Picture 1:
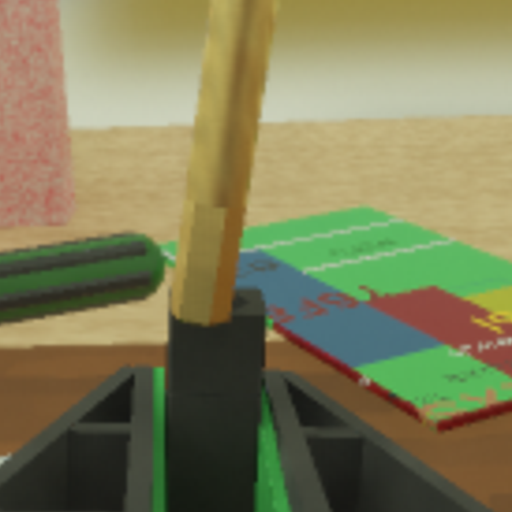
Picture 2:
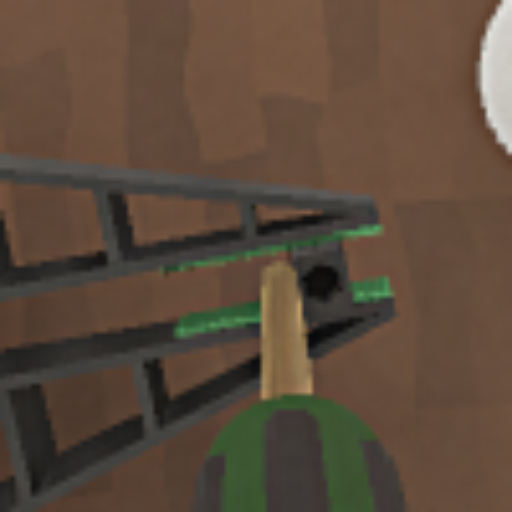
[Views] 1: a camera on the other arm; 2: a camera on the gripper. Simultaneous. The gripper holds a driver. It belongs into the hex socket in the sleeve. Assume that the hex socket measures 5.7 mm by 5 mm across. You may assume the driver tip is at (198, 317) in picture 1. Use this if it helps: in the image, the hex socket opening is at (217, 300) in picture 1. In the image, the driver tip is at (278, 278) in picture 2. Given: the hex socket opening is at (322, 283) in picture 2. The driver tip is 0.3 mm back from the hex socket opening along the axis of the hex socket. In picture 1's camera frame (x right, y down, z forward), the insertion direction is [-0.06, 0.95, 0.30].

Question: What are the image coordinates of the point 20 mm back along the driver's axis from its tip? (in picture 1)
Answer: (234, 74)
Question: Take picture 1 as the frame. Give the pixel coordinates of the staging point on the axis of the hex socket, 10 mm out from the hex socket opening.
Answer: (223, 187)
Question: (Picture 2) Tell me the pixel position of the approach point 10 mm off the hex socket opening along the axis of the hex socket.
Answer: (324, 293)
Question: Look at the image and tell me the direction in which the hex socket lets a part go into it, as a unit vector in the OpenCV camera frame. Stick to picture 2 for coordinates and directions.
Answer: [-0.05, -0.21, 0.98]
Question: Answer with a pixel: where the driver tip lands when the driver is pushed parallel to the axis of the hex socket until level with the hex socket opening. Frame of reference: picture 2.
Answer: (278, 278)
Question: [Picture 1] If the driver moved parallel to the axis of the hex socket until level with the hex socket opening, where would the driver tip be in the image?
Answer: (198, 321)
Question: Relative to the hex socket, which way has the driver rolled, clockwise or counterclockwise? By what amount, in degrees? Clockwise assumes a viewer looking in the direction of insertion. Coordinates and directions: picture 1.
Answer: Can't tell exactly from this view: somewhere between 38° clockwise and 9° clockwise. A closer look or another angle would help.
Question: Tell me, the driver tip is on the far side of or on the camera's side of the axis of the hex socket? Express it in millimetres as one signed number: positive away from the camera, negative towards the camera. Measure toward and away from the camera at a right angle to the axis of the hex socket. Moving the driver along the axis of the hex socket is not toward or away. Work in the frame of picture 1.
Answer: -6
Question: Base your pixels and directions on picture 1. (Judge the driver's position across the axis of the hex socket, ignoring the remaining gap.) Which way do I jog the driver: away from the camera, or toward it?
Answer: away
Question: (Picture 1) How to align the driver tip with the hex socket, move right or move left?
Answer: right
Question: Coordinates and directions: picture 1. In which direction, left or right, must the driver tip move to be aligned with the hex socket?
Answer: right
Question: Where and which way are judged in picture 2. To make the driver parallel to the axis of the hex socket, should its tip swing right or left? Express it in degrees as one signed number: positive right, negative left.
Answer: +1
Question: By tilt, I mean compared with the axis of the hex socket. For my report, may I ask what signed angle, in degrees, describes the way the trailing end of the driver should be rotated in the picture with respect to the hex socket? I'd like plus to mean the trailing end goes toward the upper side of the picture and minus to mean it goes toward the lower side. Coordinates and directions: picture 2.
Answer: +5°
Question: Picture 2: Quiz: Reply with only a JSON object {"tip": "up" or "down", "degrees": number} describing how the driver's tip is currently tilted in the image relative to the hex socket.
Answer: {"tip": "up", "degrees": 5}
